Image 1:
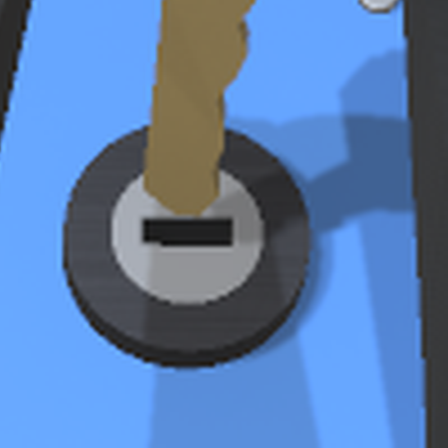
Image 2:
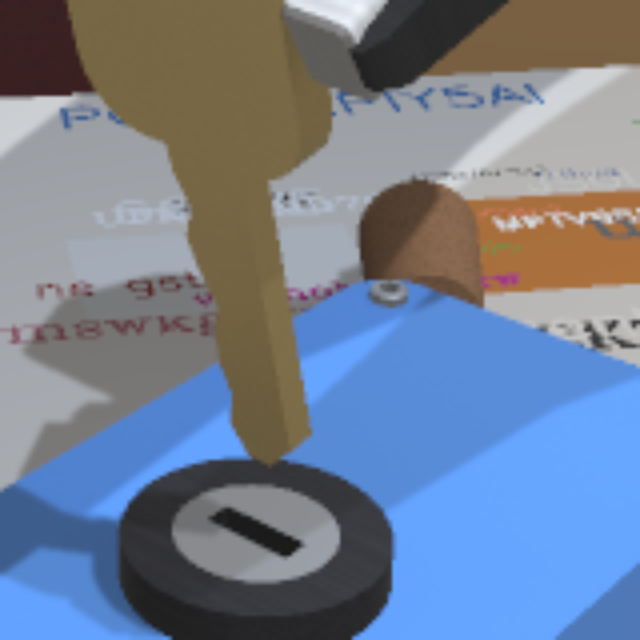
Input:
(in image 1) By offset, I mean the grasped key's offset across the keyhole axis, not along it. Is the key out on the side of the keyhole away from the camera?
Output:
No
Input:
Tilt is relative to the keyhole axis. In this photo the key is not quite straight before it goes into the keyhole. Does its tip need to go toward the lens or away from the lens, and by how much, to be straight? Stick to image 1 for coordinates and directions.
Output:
Away from the lens, 13°
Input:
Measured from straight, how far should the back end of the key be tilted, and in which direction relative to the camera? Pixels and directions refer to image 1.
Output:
13°, toward the camera
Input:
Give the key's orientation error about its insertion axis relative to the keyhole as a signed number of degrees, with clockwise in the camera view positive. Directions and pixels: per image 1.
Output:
5°
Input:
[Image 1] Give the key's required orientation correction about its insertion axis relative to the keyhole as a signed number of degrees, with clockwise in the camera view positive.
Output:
-5°
